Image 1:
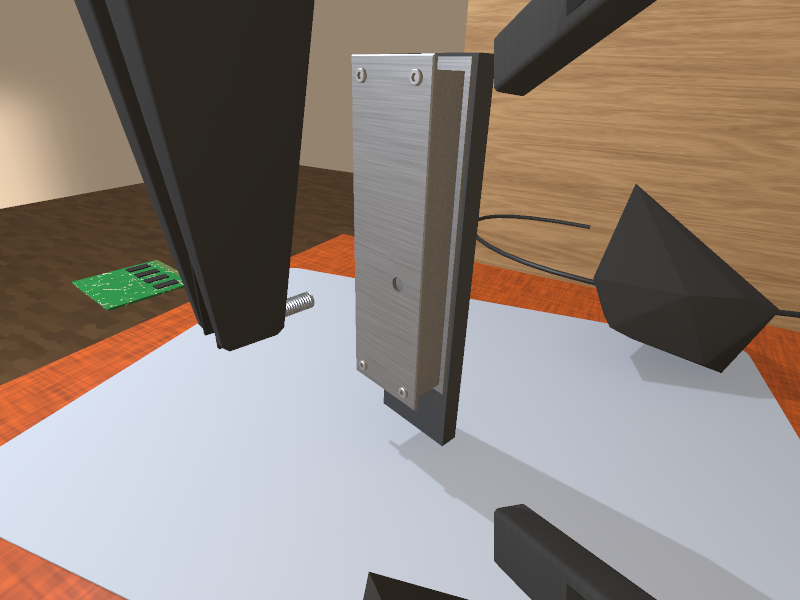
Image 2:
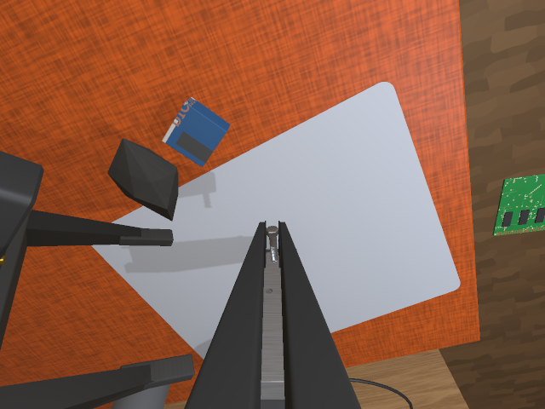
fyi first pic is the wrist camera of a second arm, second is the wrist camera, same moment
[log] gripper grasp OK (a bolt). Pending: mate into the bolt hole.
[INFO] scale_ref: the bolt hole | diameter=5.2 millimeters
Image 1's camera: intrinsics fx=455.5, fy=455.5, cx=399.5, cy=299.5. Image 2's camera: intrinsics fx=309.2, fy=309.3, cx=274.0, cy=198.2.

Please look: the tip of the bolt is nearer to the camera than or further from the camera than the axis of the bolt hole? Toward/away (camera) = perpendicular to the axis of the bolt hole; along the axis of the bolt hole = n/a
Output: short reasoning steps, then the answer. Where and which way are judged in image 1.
Image 1: leading end at (309, 299), bolt hole at (397, 284)
Image 2: leading end at (274, 259), bolt hole at (269, 291)
Let g be the gap along the axis, d the offset away from image 1's camera, and s the offset downward in image 1
s ≈ -4.6 mm
In image 1 it looks 25.6 mm out along the axis: 0.78 g + 0.63 d + 0.01 s = 25.6
In image 2 it looks 4.8 mm across the axis (right is positive): 0.89 d - 0.46 s = 4.8
Solving: g = 30.4 mm, d = 3.0 mm
So: further
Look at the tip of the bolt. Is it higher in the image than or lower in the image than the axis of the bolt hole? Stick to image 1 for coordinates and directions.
higher
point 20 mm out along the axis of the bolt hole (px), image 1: (349, 302)
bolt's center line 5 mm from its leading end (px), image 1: (295, 304)
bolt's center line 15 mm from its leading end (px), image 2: (273, 241)
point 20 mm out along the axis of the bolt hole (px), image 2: (268, 269)
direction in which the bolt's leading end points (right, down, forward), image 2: [0.07, 0.88, 0.46]
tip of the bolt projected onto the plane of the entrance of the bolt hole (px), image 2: (275, 293)
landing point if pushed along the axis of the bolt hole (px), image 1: (387, 273)
